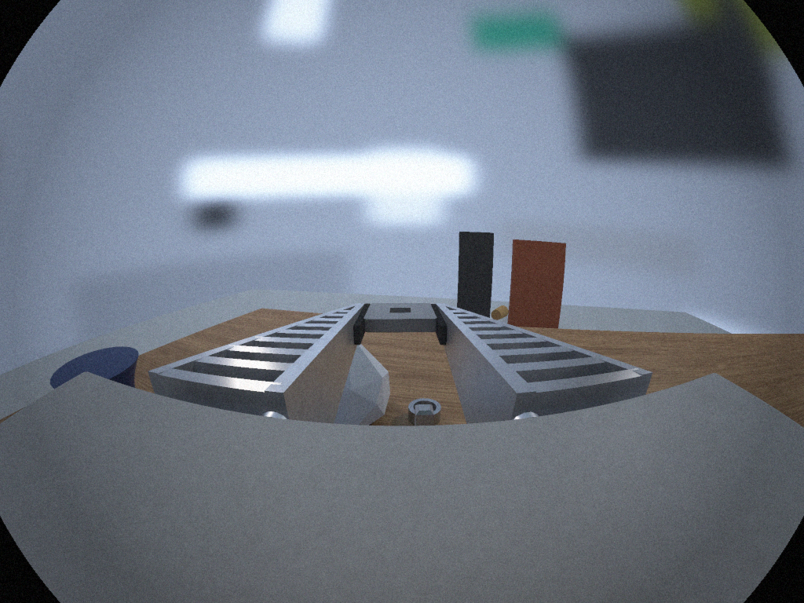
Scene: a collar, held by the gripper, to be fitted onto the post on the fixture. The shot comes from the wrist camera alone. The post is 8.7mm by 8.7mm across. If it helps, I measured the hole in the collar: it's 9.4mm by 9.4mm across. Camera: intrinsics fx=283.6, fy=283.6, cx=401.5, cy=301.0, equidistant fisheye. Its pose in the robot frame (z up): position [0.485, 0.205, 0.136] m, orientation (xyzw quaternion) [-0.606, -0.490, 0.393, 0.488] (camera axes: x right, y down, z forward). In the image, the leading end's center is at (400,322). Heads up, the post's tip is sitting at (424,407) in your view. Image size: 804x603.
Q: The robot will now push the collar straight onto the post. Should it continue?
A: Not yet. Shift the collar 11.9 mm right and 4.5 mm to the near side. Then guide it straight on.
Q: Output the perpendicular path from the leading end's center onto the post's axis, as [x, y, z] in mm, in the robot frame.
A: [7.4, 10.4, 0.0]
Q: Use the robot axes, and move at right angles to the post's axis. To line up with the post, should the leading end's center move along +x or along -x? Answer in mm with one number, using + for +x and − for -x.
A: 7.4
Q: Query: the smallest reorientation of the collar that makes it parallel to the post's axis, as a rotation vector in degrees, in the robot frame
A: [0, 0, 0]
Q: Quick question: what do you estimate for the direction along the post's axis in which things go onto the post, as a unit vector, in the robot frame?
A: [0.00, 0.00, -1.00]
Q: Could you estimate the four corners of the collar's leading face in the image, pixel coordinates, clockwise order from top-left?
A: (371,314), (429,313), (437,332), (363,332)
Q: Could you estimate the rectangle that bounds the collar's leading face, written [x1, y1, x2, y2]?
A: [363, 313, 437, 332]
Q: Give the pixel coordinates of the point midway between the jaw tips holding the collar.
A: (400,311)
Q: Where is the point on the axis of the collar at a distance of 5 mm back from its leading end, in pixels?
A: (400,311)
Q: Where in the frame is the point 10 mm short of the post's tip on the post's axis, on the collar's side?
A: (425,390)
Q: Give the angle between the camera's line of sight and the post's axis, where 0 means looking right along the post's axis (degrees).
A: 56°
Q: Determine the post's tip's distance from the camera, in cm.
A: 14.2 cm
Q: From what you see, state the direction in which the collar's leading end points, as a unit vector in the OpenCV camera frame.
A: [0.00, 0.98, 0.21]
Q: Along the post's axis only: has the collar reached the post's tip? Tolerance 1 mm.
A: No
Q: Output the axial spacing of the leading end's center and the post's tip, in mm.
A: 42.1 mm
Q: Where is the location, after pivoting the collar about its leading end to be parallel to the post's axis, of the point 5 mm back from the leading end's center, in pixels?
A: (400,311)
